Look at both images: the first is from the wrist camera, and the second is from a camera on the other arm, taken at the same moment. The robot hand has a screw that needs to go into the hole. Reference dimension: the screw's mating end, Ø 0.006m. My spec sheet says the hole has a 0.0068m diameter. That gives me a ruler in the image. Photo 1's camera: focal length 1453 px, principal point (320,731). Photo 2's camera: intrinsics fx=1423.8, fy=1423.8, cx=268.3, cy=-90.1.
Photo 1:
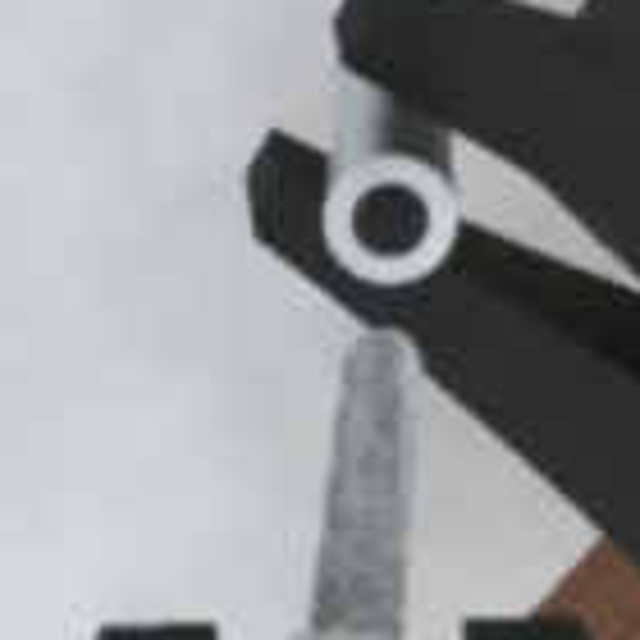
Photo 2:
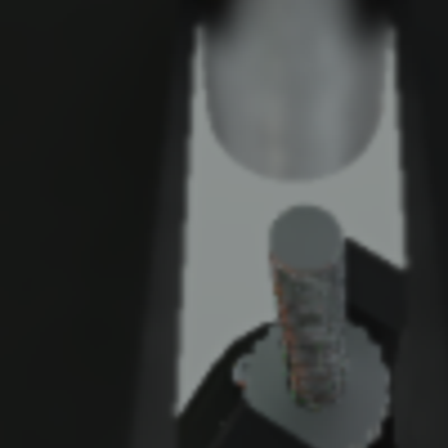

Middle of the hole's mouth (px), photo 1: (390,221)
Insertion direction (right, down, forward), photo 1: [0.04, -0.70, 0.71]
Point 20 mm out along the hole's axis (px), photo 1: (388,341)
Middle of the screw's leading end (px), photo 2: (305,238)
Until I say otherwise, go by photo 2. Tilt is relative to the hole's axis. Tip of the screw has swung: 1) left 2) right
1
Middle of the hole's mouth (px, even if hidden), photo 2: (294,101)
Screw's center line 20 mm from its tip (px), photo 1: (366,524)
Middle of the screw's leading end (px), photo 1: (383,362)
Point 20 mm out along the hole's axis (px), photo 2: (294,228)
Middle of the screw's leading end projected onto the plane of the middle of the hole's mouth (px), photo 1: (385,229)
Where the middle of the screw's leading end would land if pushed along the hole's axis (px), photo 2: (307,102)
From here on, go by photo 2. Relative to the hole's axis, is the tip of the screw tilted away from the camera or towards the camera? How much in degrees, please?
2° towards
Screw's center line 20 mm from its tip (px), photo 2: (312,322)
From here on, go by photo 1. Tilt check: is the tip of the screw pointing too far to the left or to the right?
right
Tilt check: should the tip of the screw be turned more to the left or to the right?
left
